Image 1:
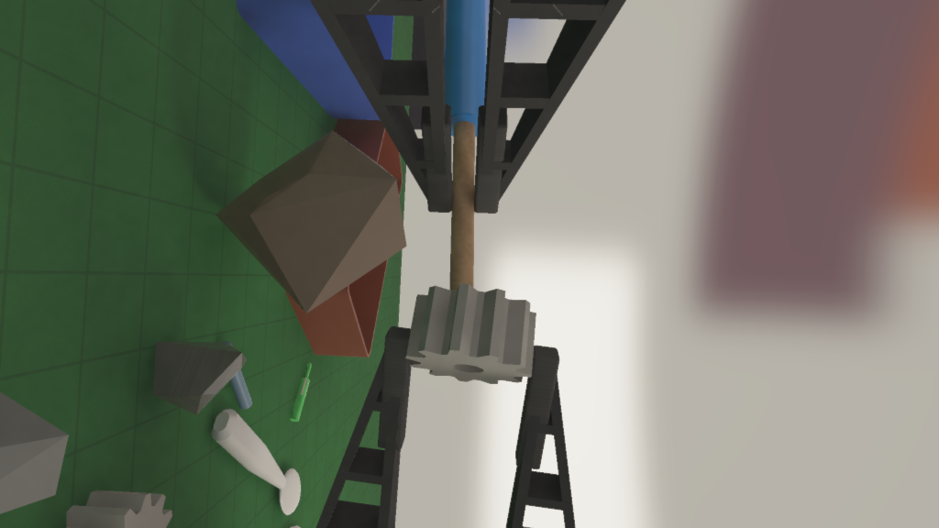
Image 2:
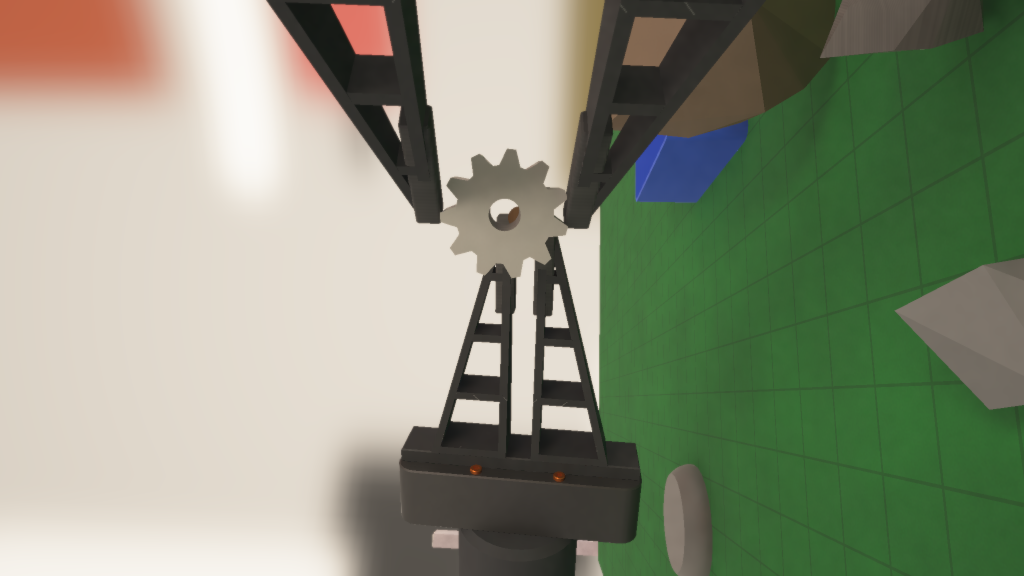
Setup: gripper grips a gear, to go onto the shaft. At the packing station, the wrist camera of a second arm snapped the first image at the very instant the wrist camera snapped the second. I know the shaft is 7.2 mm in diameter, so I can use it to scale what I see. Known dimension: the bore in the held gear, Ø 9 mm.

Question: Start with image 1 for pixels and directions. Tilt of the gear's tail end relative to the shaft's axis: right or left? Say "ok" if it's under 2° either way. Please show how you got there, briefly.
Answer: Leading end at (475, 307)
10 mm back along its center line: (471, 339)
If it were straight, that would be at (475, 341)
The difference has a component of 4.0 px left
At about 3.41 px/mm, that's 4.0 / 3.41 = 1.2 mm
Its tail end leans asin(1.2 / 10) = 7° that way, so its leading end points right
So: Left

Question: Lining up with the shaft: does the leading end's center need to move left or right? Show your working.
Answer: Leading end at (475, 307), shaft at (461, 296)
Gap along the axis ≈ 2.9 mm
Pushed straight on, it lands at (476, 298)
Its miss has a component of 14.6 px right
Scale that way ≈ 3.33 px/mm
Offset = 14.6 / 3.33 = 4.4 mm
So: Left

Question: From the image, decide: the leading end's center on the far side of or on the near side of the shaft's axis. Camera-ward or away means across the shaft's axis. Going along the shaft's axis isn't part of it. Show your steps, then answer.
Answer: Leading end at (475, 307), shaft at (461, 296)
Gap along the axis ≈ 2.9 mm
Pushed straight on, it lands at (476, 298)
Its miss has a component of 2.0 px to the far side
Scale that way ≈ 0.9 px/mm
Offset = 2.0 / 0.9 = 2.2 mm
So: Far side

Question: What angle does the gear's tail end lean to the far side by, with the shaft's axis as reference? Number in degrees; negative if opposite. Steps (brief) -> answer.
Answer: If it were straight, the gear would be seen about 75° from end-on
It's seen about 70° from end-on
Its tail end leans 75 - 70 = 5° to the near side, so its leading end points to the far side
So: -5
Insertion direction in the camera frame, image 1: [0.01, -0.94, 0.33]
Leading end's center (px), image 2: (504, 210)
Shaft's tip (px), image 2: (519, 217)
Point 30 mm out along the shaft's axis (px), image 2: (509, 216)
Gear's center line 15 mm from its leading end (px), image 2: (504, 214)
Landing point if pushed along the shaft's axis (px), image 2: (505, 210)

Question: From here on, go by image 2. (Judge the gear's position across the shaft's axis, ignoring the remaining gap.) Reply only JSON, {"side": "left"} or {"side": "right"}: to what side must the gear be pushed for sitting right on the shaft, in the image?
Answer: {"side": "right"}

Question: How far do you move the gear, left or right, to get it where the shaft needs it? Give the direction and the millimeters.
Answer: 4.3 mm right

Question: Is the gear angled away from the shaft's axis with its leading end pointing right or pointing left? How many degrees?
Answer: Left, 7°

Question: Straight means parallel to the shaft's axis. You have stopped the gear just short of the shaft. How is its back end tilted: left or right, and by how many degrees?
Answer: Right, 7°
